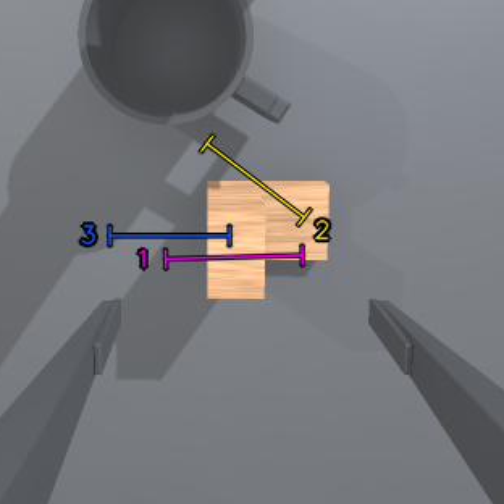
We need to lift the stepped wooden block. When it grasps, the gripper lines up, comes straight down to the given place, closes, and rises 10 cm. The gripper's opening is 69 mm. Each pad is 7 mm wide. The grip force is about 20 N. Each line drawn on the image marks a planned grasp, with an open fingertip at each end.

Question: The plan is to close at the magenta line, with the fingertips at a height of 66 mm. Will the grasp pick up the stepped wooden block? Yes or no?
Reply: Yes
